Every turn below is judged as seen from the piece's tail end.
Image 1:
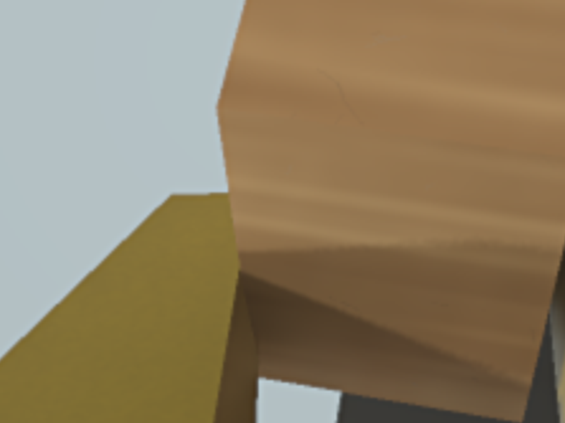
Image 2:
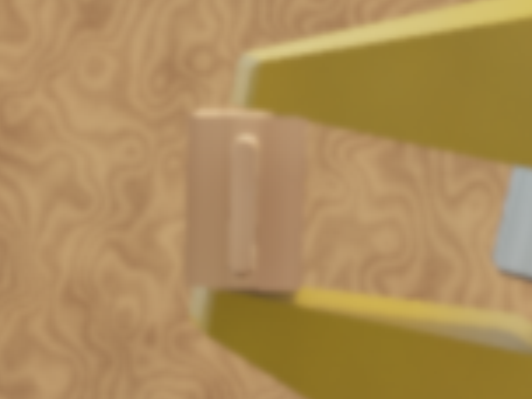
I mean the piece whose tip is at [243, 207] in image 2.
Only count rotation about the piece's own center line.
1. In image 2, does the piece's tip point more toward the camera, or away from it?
Toward
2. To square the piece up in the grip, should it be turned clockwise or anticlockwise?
Anticlockwise
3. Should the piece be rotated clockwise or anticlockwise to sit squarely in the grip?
Anticlockwise
